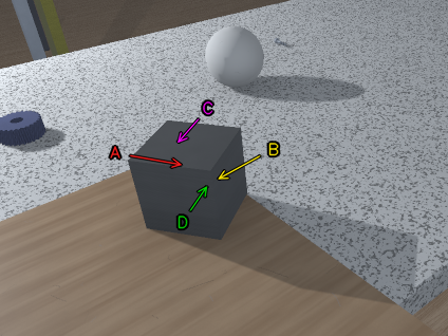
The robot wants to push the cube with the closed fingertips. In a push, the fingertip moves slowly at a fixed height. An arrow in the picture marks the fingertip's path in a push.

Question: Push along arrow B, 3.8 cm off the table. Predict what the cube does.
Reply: It slides, and turns clockwise by about 20° (seen from above).
